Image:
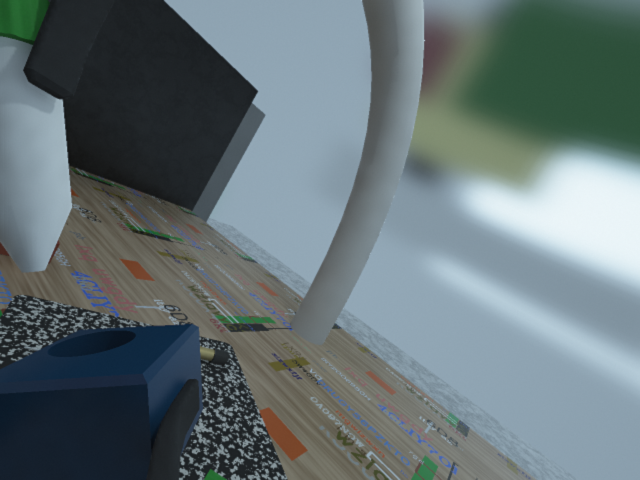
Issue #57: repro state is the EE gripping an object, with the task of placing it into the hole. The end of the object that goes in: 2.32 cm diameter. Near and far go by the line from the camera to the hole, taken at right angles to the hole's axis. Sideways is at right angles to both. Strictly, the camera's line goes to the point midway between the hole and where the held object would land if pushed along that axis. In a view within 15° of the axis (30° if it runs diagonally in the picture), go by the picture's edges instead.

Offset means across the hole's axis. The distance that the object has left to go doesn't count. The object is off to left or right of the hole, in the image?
Left

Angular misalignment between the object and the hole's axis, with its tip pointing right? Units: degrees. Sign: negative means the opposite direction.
1

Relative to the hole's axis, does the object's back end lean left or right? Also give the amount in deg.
Left, 1°

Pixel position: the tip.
(33, 271)

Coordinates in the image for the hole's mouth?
(94, 342)

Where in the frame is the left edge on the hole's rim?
(47, 351)

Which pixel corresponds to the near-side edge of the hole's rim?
(97, 352)

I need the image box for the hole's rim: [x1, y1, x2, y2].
[47, 330, 135, 357]

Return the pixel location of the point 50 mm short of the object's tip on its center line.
(19, 116)

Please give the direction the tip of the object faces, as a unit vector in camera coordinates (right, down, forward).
[0.05, 1.00, 0.05]

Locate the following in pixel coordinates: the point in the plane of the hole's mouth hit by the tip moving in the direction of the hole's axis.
(39, 353)
